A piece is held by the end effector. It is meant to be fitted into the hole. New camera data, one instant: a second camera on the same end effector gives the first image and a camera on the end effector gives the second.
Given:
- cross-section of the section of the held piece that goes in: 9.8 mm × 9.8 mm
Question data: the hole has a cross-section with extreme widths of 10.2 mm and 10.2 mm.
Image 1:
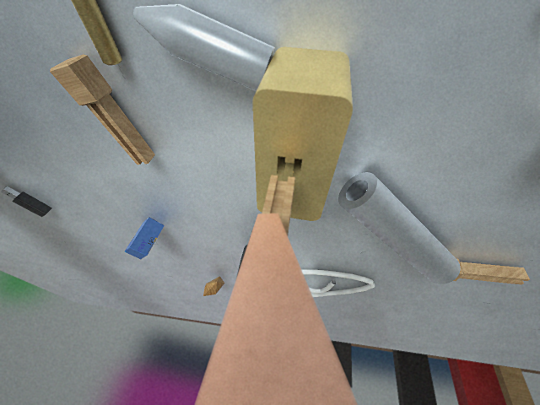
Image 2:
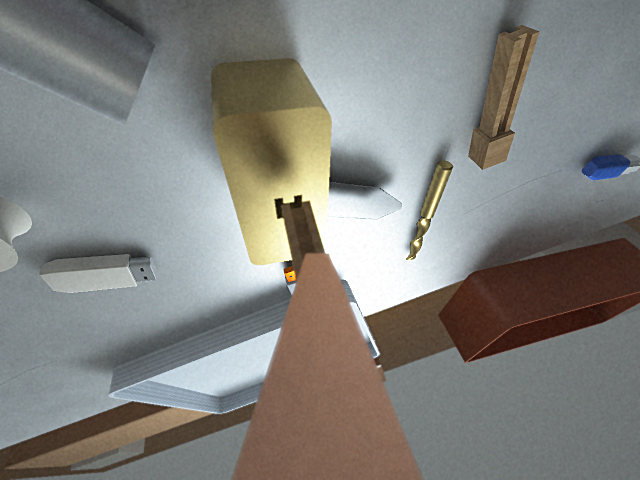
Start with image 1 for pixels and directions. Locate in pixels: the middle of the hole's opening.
[289, 167]

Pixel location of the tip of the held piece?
[282, 184]

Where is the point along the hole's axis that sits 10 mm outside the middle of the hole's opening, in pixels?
[285, 183]

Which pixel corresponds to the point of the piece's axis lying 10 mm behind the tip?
[279, 201]

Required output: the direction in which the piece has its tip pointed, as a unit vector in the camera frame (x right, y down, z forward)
[0.16, -0.73, 0.66]

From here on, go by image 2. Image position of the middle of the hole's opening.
[289, 207]

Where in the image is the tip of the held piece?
[296, 212]

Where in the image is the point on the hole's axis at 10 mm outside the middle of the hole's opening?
[294, 226]

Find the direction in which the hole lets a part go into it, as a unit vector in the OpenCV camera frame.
[-0.25, -0.74, 0.62]

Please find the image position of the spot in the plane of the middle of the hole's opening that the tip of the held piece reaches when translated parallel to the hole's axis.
[292, 198]

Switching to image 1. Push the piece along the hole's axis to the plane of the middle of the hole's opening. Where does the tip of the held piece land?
[285, 173]

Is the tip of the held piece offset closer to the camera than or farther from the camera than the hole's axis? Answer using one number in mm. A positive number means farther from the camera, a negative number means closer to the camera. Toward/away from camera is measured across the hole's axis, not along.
3.9

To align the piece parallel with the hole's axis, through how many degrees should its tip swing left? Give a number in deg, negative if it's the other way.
-1

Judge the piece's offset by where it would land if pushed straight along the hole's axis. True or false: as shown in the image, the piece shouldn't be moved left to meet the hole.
True

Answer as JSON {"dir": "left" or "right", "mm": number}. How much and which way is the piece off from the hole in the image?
{"dir": "left", "mm": 1.1}

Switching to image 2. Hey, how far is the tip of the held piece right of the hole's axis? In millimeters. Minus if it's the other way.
2.0
